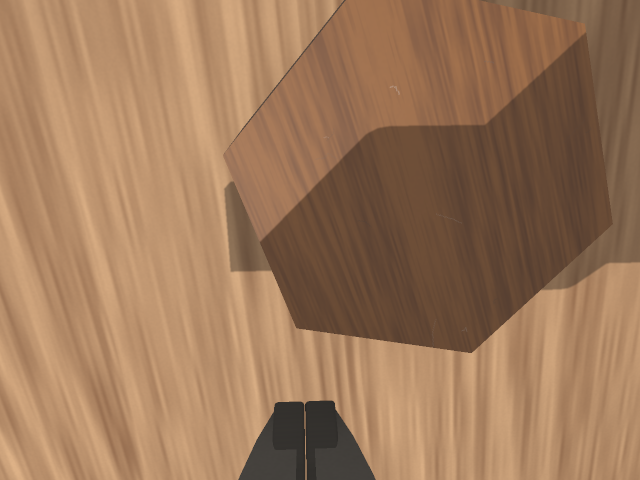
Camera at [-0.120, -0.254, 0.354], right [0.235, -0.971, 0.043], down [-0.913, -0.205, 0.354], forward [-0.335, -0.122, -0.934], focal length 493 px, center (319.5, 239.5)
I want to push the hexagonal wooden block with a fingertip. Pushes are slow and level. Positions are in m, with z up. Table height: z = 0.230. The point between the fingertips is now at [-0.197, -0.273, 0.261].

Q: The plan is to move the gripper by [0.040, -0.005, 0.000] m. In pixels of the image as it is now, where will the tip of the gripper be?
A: [373, 269]

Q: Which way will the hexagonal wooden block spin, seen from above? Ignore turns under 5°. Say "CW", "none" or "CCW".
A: none

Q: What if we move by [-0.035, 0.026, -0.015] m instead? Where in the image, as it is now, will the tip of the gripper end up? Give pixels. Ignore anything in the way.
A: [183, 465]

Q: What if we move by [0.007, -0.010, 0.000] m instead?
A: [352, 400]
